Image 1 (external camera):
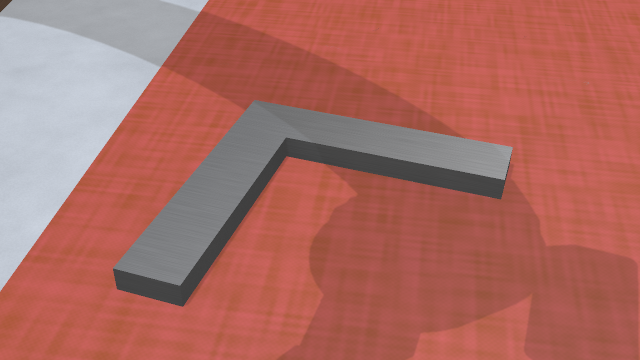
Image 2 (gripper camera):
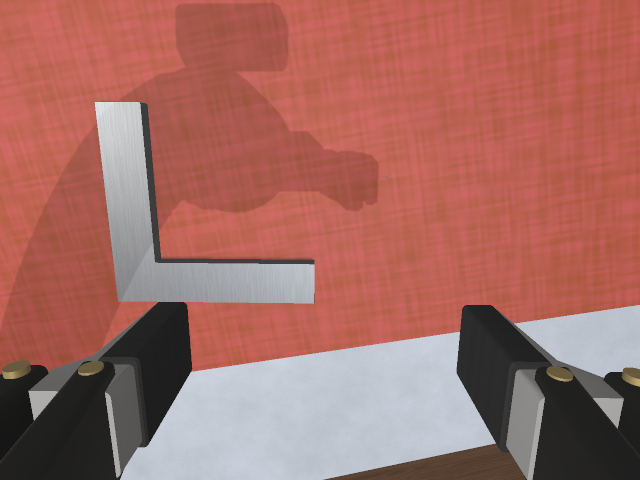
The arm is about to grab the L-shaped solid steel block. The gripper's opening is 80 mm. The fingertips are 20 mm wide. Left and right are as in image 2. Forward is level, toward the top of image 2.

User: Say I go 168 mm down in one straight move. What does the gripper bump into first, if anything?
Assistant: The table
